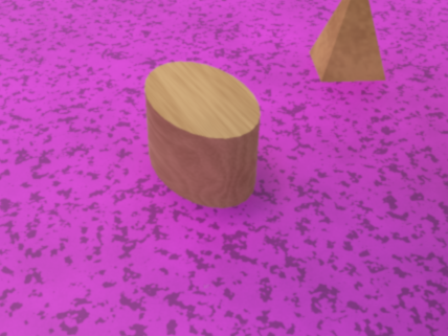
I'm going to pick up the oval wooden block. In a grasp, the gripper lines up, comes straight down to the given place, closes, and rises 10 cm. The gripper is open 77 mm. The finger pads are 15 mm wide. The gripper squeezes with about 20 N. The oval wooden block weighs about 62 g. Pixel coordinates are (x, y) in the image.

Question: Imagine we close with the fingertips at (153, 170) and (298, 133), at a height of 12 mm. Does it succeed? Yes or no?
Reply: Yes
